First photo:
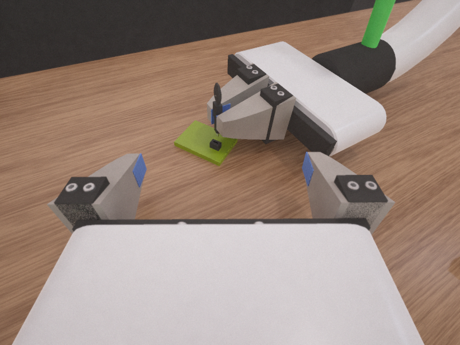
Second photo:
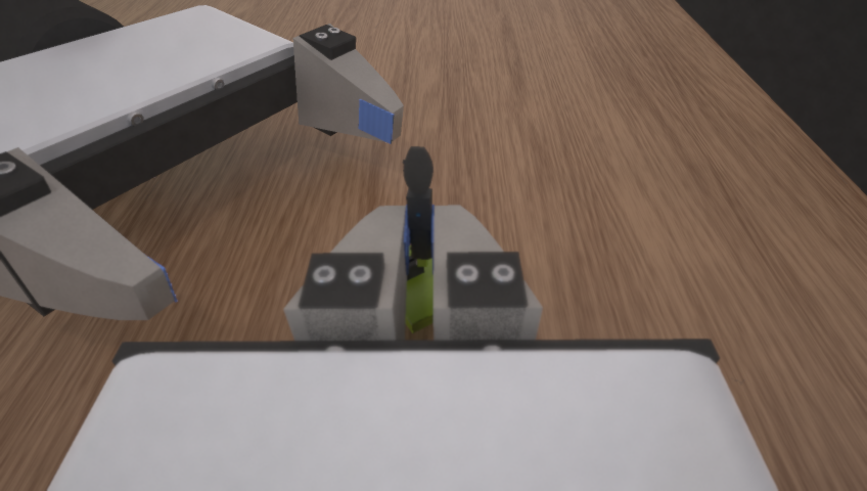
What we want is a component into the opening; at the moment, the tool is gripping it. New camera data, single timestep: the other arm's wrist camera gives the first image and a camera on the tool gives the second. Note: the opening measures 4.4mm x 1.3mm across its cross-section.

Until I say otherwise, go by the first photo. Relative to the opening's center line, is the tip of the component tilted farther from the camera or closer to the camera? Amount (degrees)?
closer, 1.0 degrees
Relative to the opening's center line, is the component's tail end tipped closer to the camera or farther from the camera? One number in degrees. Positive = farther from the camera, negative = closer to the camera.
1.0
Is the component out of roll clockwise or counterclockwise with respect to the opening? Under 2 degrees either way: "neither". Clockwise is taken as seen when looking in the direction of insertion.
clockwise
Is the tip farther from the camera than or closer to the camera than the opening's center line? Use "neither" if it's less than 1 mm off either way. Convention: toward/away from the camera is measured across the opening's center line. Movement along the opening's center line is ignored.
farther
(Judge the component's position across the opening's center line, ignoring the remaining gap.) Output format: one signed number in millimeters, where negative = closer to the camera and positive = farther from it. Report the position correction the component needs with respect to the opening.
-6.0
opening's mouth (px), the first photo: (215, 142)
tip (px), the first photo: (217, 135)
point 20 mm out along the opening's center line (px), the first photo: (216, 123)
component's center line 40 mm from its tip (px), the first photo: (217, 92)
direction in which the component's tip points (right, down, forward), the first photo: [-0.04, 0.62, 0.79]
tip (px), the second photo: (422, 265)
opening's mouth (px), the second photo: (409, 261)
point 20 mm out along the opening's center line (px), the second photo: (405, 217)
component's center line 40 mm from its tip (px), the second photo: (418, 166)
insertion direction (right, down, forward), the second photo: [0.04, 0.71, 0.70]
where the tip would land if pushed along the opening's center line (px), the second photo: (422, 269)
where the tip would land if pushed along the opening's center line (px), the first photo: (217, 137)
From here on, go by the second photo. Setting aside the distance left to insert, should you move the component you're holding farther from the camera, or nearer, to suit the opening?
Farther
